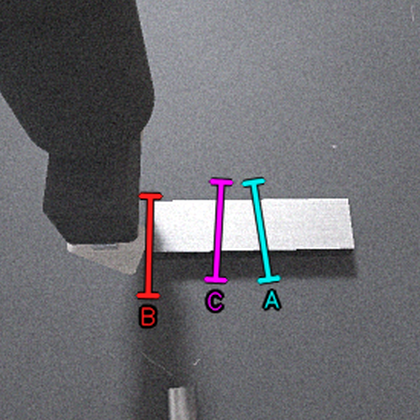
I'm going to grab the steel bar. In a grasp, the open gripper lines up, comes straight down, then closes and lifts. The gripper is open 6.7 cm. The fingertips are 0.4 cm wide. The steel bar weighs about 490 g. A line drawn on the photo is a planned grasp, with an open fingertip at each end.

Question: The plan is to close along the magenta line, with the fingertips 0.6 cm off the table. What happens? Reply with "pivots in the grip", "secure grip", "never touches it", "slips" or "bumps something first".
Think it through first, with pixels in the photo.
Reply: Open fingertips: (215, 279) and (221, 182)
Way in: clear.
The fingers overlap it by 0.9 cm from their tips.
Width at the pads: 3.3 cm
Once gripped, the pads press on it head-on.
Weight: about 490 g
Center of mass: (251, 228), 2.1 cm horizontally from the middle of where it's gripped
The pads can hold that.
Answer: secure grip
